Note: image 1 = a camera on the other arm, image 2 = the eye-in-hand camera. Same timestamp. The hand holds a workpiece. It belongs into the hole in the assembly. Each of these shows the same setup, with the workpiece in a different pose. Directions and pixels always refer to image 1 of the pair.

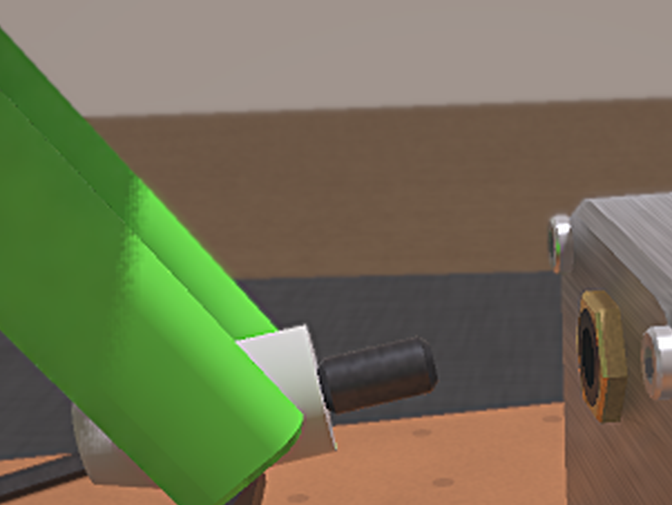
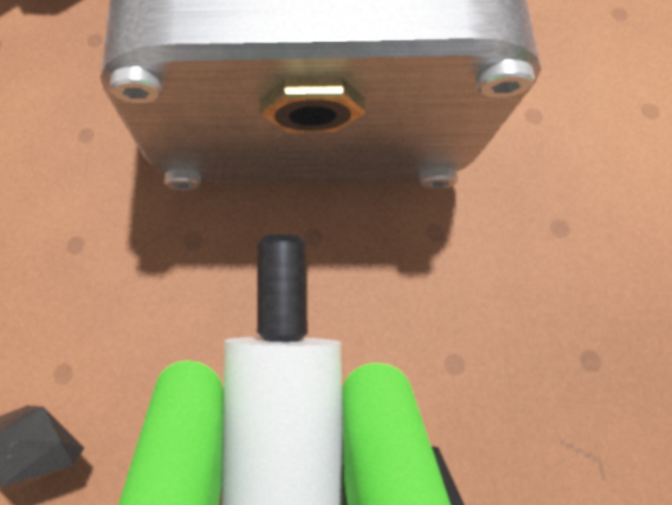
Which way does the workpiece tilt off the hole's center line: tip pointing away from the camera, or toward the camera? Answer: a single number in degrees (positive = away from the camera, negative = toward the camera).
-3
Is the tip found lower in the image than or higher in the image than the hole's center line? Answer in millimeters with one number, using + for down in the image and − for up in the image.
-0.8
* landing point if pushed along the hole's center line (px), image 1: [580, 349]
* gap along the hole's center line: 14.4 mm

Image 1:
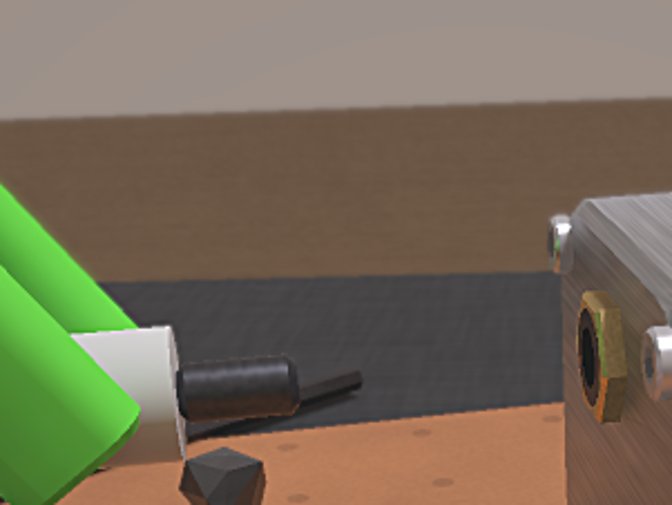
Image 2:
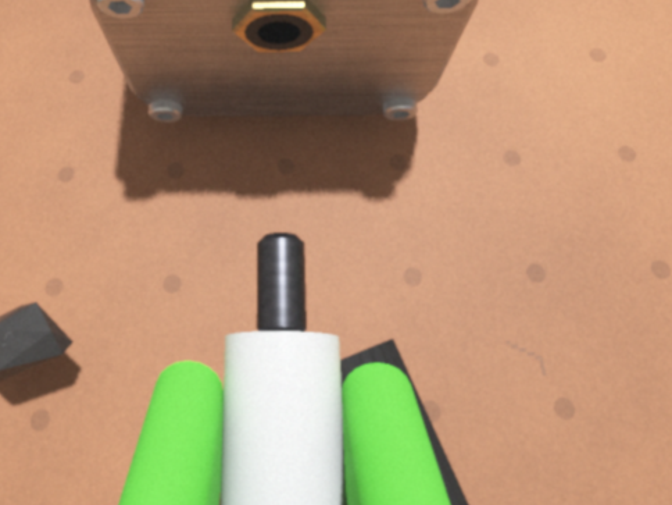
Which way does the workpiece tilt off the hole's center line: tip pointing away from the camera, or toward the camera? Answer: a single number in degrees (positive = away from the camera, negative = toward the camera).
0
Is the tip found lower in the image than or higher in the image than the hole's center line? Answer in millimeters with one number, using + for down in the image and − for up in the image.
0.0
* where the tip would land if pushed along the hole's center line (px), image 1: [588, 357]
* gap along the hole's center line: 27.4 mm
